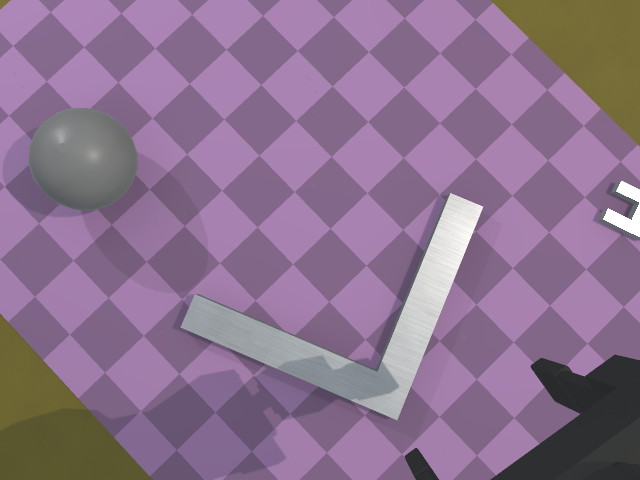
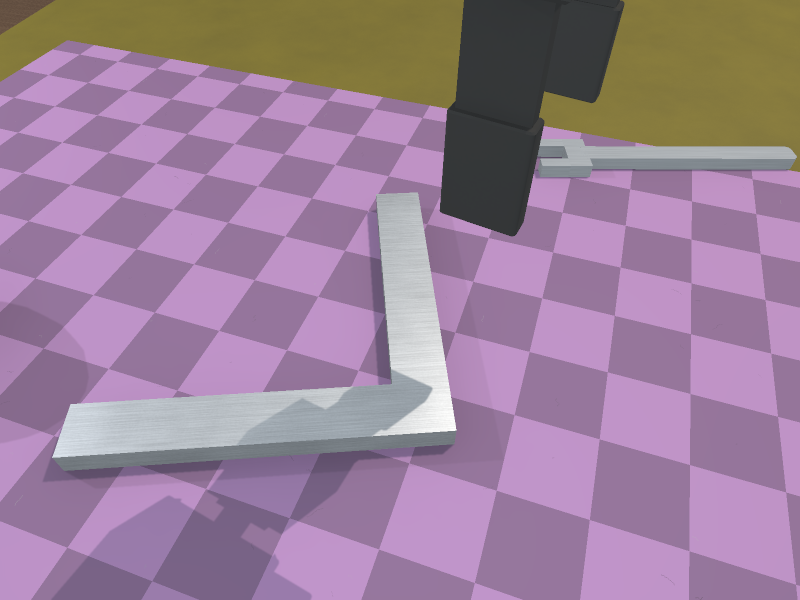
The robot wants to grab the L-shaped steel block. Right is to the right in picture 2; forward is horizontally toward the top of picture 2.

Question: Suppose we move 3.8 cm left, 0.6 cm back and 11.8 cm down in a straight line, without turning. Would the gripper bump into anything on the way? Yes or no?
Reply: Yes
